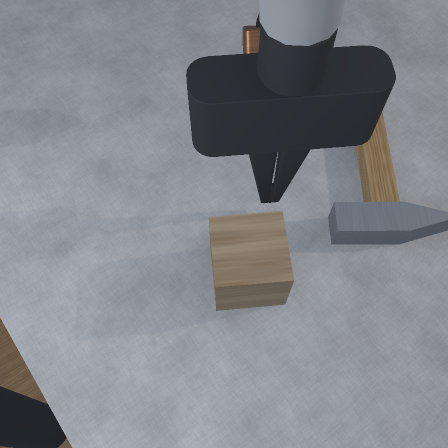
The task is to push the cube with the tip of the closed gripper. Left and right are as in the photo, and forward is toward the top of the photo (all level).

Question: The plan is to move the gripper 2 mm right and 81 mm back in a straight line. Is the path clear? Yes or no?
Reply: No
